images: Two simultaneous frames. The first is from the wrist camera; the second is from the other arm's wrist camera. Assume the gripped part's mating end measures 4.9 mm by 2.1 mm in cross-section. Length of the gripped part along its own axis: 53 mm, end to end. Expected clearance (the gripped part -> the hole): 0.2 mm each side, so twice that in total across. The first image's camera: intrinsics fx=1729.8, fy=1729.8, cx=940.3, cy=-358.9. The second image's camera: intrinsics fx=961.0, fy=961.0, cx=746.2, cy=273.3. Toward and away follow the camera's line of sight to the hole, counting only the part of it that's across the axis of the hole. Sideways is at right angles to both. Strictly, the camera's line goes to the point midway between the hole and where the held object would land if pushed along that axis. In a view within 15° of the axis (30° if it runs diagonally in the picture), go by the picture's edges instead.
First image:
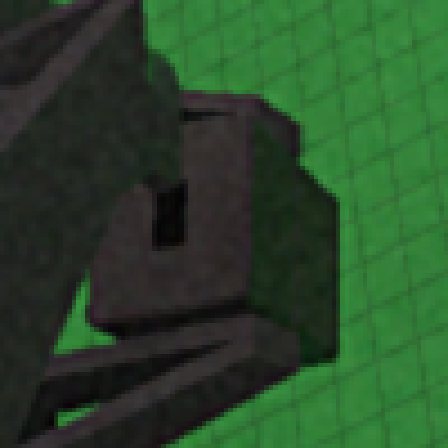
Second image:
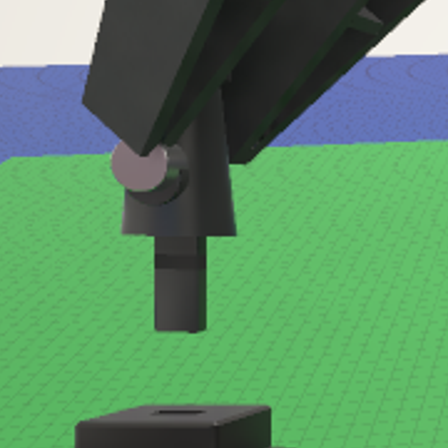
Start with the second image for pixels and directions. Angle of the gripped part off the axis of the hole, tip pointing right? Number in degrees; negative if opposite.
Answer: 0

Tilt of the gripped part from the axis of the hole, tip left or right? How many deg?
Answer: 0 degrees

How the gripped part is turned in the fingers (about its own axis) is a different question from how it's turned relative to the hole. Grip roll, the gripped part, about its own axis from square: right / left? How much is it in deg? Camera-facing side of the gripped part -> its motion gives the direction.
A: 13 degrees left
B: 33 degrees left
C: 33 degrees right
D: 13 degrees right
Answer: D

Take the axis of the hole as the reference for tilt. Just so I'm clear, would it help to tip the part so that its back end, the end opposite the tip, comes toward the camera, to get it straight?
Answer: No

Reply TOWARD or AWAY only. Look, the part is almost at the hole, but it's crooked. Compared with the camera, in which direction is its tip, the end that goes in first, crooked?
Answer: AWAY

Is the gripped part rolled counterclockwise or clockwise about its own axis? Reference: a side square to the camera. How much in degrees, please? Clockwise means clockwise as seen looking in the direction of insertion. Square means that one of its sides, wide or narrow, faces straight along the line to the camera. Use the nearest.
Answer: 28 degrees clockwise

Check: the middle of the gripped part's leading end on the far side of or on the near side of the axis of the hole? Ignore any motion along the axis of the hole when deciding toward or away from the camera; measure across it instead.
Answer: Far side

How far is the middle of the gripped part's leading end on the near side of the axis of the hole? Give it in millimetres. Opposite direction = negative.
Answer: -3

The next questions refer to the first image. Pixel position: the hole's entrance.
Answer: (170, 214)

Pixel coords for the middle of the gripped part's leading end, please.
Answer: (168, 159)

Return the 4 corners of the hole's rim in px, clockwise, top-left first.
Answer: (155, 185), (188, 179), (185, 245), (151, 251)

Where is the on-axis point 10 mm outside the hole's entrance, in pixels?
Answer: (121, 179)

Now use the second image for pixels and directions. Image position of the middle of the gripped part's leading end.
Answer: (181, 331)

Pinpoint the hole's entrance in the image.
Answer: (178, 412)

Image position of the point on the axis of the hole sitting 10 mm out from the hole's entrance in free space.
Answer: (177, 323)

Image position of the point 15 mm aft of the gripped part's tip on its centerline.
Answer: (180, 200)

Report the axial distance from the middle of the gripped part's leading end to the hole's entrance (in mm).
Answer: 9

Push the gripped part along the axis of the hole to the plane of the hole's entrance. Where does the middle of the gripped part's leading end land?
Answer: (182, 408)

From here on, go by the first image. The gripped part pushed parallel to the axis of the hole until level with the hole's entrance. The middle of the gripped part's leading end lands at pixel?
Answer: (208, 191)
